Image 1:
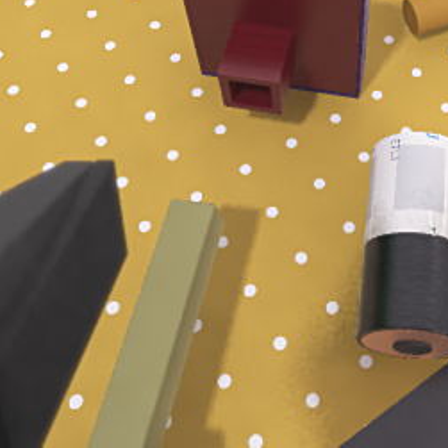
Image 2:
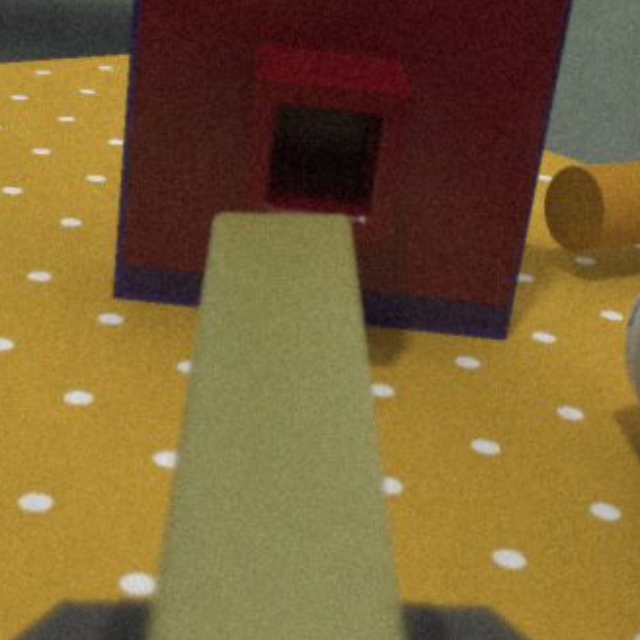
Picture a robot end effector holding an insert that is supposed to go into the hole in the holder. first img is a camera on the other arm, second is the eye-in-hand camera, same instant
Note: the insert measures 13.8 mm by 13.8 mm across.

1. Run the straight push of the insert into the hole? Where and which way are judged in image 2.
Not yet. Twist the insert 6 deg clockwise, as seen from its back end. Move the insert 5 mm right. Then push it straight in.
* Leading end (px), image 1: [198, 210]
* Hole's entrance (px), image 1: [250, 95]
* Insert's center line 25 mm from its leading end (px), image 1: [172, 295]
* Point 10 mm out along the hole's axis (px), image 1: [242, 121]
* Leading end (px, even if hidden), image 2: [281, 276]
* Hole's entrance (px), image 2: [324, 163]
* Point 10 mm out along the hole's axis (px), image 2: [326, 185]
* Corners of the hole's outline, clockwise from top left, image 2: [276, 104], [385, 116], [370, 219], [265, 208]
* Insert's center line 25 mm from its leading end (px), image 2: [279, 382]
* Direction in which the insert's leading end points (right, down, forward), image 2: [0.00, -0.40, 0.92]
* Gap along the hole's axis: 41 mm
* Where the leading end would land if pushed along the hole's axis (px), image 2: [282, 163]
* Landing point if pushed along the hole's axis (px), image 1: [234, 93]
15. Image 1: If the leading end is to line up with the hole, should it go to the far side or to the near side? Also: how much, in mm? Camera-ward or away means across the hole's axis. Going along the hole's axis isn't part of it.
2 mm to the near side
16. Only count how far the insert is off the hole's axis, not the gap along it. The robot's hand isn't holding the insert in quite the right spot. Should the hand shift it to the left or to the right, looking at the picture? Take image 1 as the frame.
It should shift it to the right.
